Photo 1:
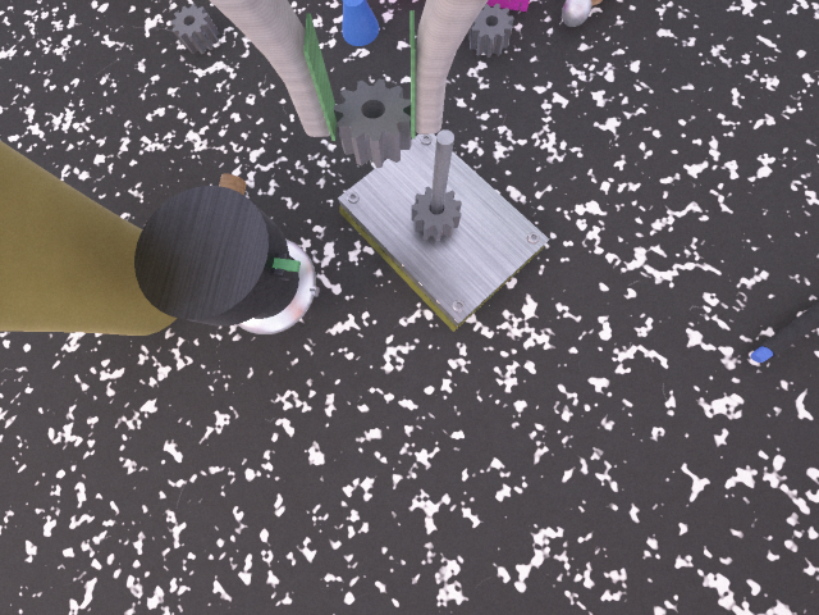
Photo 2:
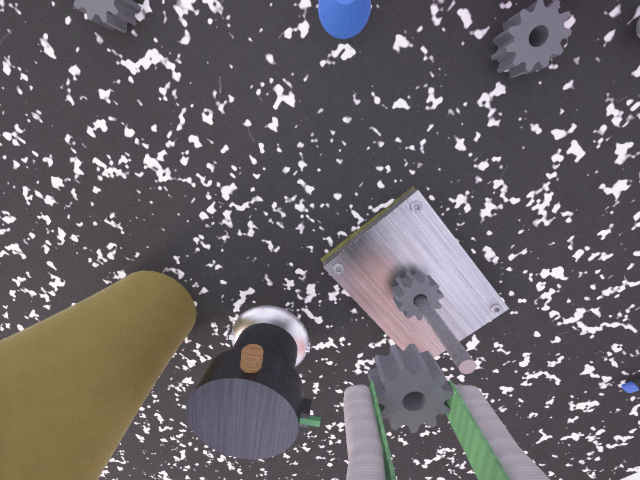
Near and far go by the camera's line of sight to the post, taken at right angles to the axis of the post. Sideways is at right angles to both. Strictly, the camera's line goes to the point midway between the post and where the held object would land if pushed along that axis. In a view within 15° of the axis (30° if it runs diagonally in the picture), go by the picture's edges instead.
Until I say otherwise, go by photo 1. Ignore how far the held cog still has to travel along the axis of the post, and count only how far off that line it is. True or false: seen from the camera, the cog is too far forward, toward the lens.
True
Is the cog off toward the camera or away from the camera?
toward the camera
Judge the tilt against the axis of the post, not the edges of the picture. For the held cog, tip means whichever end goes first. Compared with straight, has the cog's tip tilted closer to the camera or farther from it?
Closer to the camera.
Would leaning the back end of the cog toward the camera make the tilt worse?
No
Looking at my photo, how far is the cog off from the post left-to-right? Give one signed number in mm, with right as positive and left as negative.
-21.9 mm
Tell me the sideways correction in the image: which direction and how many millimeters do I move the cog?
Right, 21.9 mm
